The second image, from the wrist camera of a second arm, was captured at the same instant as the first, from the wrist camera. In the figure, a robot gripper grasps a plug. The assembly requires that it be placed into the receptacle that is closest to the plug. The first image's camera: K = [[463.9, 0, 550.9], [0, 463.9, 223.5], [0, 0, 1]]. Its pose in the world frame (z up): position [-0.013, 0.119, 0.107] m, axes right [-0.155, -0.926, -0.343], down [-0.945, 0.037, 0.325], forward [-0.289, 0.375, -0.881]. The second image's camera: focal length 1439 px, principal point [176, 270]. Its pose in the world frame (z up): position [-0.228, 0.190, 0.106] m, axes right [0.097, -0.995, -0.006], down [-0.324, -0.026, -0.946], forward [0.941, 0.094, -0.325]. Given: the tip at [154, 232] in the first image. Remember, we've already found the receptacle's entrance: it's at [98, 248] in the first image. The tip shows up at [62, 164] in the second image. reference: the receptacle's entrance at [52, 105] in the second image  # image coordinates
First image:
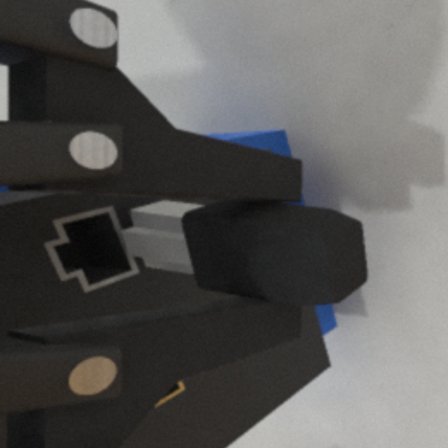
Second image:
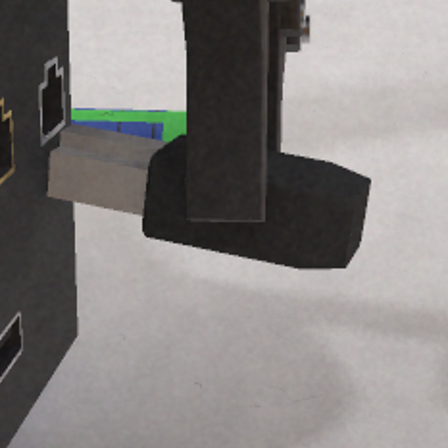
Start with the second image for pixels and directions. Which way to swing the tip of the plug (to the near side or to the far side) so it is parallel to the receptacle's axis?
near side
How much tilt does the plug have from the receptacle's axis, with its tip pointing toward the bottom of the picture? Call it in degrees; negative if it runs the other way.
-8
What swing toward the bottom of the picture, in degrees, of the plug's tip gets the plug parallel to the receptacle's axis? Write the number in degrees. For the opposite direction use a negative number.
8
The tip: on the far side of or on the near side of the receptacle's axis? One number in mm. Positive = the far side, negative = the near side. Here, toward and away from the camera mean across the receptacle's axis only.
2
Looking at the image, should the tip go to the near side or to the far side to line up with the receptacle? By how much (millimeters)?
2 mm to the near side
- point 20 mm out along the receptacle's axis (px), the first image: [169, 253]
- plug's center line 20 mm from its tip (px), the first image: [238, 245]
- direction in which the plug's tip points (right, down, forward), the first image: [-0.97, -0.11, 0.20]
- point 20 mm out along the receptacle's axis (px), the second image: [190, 110]
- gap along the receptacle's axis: 1 mm
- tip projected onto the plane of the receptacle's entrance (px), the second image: [54, 163]
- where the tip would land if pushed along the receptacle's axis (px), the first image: [150, 232]
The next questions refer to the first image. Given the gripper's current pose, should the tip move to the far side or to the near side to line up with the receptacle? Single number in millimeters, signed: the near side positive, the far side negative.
8
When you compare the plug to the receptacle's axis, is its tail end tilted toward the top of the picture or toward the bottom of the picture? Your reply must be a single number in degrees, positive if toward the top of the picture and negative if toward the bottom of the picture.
-4
